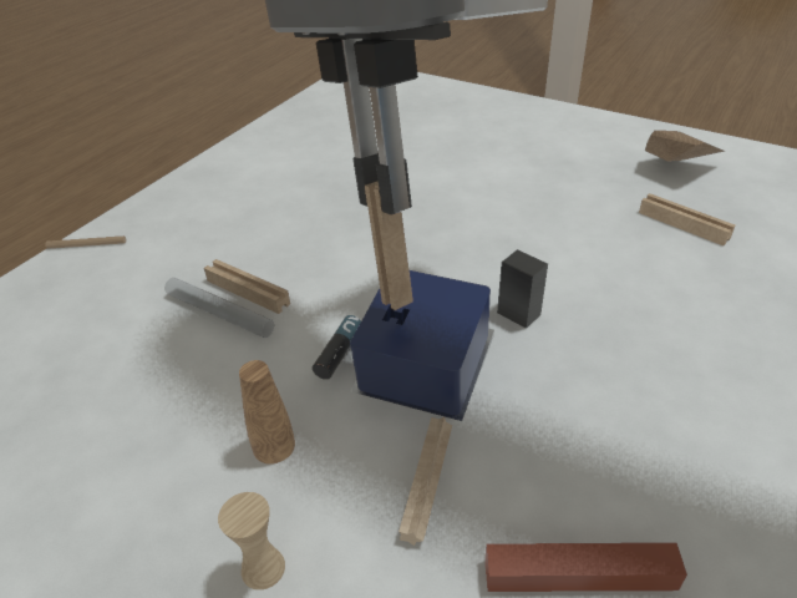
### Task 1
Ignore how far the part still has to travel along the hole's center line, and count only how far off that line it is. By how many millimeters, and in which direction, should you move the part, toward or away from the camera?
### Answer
3.9 mm away from the camera
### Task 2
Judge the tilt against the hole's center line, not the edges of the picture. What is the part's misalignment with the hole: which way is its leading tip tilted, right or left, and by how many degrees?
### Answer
Right, 2.4 degrees
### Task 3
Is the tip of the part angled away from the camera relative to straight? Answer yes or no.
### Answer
no
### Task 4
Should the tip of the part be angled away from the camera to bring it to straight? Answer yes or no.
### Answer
yes
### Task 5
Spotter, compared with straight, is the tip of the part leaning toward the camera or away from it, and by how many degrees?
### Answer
Toward the camera, 17.7°
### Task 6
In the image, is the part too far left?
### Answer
No
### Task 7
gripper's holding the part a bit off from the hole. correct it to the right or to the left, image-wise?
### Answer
to the left
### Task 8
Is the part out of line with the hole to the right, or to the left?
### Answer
right
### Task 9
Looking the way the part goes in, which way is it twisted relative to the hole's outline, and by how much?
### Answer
Clockwise, 31.4°
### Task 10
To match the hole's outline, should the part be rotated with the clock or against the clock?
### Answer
against
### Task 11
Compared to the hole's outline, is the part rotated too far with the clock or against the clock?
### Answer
with
